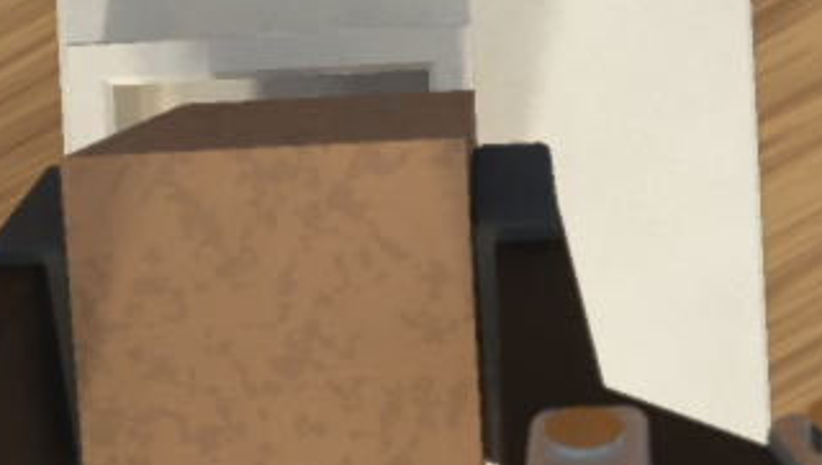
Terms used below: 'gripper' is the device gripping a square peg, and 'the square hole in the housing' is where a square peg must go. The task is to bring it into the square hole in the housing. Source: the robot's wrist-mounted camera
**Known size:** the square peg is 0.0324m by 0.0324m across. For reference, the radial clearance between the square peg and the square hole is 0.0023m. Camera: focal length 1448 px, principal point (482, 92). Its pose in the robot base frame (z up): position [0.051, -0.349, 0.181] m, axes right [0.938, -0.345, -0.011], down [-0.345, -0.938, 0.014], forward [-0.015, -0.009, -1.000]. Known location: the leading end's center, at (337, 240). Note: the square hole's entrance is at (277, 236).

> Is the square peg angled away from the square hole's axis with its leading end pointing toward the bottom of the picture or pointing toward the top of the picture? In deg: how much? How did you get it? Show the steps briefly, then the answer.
Leading end at (337, 240)
30 mm back along its center line: (300, 303)
If it were straight, that would be at (300, 279)
The difference has a component of 24.0 px toward the bottom of the picture
At about 10.95 px/mm, that's 24.0 / 10.95 = 2.2 mm
Its back end leans asin(2.2 / 30) = 4° that way, so its leading end points toward the top of the picture
=> Up, 4°

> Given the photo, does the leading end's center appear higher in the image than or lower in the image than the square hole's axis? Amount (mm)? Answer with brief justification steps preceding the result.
Leading end at (337, 240), square hole at (277, 236)
Gap along the axis ≈ 6.3 mm
Pushed straight in, it lands at (343, 234)
Its miss has a component of 1.9 px toward the top of the picture
Scale that way ≈ 8.59 px/mm
Offset = 1.9 / 8.59 = 0.2 mm
=> Higher, 0.2 mm

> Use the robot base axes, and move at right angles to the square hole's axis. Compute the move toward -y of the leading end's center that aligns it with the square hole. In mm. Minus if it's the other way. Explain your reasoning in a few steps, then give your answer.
Move to the right ≈ -7.7 mm, along [0.94, -0.35, 0.00]
Move toward the bottom of the picture ≈ 0.2 mm, along [-0.35, -0.94, 0.00]
y: -7.7 × -0.35 + 0.2 × -0.94 = 2.5 mm
=> -2.5

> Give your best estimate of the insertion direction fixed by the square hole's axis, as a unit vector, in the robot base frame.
[0.00, 0.00, -1.00]

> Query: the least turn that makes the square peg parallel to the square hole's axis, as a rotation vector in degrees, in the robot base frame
[-4, 1, 0]

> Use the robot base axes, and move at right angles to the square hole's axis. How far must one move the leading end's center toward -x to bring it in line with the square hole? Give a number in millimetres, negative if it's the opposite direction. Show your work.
Move to the right ≈ -7.7 mm, along [0.94, -0.35, 0.00]
Move toward the bottom of the picture ≈ 0.2 mm, along [-0.35, -0.94, 0.00]
x: -7.7 × 0.94 + 0.2 × -0.35 = -7.3 mm
=> 7.3

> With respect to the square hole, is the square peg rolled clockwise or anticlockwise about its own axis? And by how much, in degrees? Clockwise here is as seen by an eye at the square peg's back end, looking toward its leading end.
0°
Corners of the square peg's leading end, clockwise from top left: (183, 103), (474, 89), (489, 375), (202, 389)
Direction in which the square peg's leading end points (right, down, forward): [0.01, -0.09, 1.00]
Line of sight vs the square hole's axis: 11°
